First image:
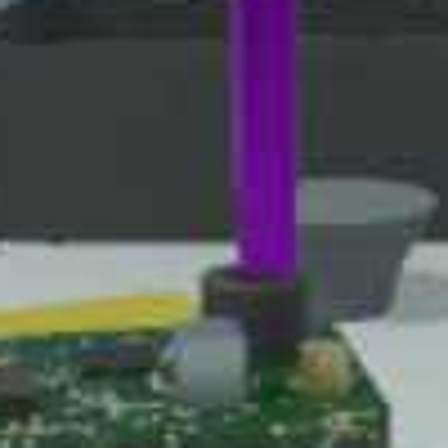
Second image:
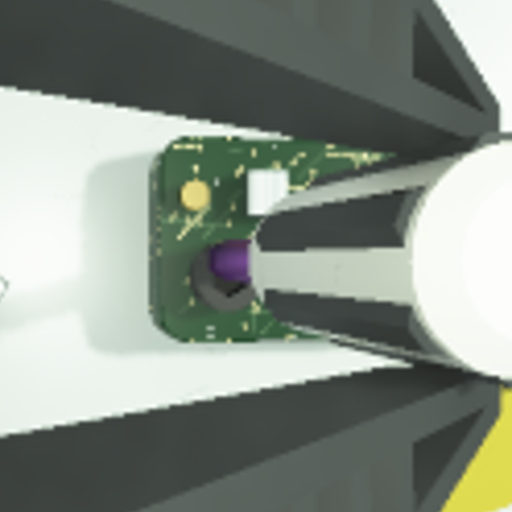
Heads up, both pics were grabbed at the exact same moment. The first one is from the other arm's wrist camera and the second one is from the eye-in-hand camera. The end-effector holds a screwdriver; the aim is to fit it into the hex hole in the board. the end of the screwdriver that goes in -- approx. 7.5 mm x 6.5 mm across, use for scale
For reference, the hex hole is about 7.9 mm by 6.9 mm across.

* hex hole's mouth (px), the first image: [254, 274]
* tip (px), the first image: [266, 271]
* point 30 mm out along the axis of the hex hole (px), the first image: [254, 26]
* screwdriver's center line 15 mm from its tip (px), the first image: [265, 149]
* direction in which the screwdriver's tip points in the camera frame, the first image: [0.06, 0.92, 0.38]
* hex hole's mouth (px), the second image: [229, 276]
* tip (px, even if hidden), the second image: [224, 260]
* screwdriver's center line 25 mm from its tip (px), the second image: [250, 260]
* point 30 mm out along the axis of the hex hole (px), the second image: [260, 279]
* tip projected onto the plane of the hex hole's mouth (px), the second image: [224, 260]
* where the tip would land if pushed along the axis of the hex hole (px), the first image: [266, 280]
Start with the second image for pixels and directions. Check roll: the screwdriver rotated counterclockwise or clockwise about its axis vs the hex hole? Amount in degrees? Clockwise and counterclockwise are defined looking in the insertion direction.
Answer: 0°
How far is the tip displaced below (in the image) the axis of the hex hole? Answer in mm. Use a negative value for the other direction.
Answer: -3
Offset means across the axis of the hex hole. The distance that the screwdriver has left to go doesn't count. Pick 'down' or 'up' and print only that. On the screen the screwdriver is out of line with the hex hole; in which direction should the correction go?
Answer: down
